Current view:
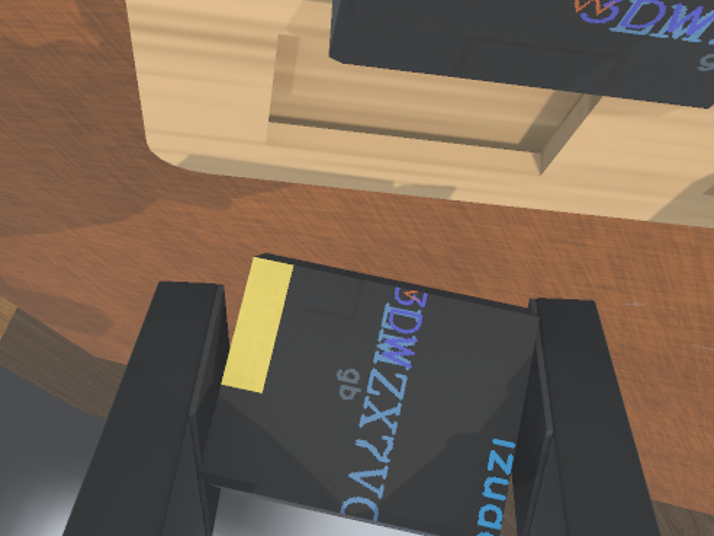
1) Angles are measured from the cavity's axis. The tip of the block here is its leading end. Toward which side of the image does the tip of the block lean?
Right

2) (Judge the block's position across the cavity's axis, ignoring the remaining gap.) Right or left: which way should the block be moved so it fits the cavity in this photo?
right

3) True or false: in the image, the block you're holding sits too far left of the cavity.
True

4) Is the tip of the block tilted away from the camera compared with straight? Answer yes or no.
no
